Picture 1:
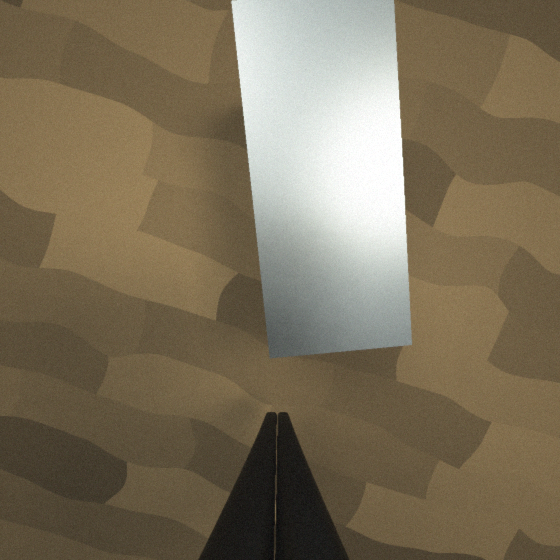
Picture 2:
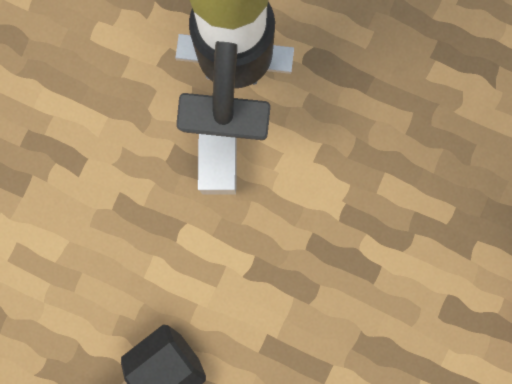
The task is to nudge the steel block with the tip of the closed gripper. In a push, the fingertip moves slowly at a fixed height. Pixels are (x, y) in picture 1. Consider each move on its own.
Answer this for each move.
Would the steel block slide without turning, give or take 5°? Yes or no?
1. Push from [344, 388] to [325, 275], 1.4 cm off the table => Yes
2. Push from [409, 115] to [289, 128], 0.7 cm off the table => No
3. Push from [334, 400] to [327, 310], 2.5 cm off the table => Yes
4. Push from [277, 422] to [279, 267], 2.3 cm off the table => No
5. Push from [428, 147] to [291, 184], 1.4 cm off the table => No
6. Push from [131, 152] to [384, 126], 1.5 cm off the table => No
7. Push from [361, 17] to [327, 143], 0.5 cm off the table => Yes
